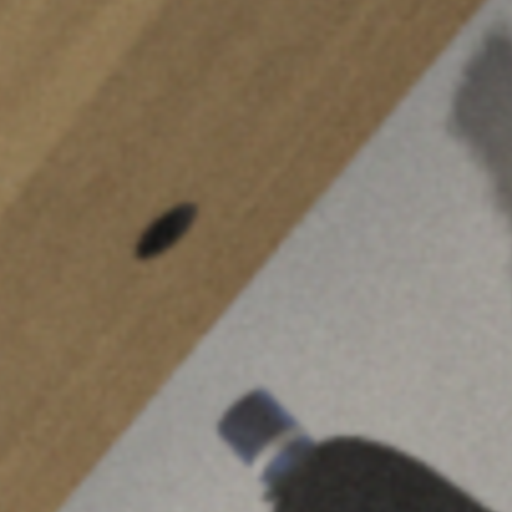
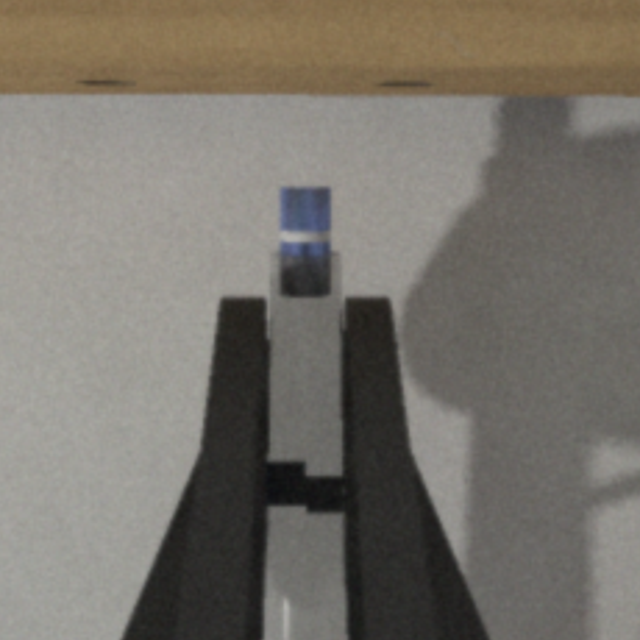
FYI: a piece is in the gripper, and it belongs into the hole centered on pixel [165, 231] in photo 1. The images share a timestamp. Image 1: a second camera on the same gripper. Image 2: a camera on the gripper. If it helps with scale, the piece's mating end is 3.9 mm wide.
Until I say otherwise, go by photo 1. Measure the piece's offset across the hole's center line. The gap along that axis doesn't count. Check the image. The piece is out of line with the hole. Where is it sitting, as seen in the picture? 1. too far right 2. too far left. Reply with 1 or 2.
2
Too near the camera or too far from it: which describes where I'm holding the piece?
Too far from it.
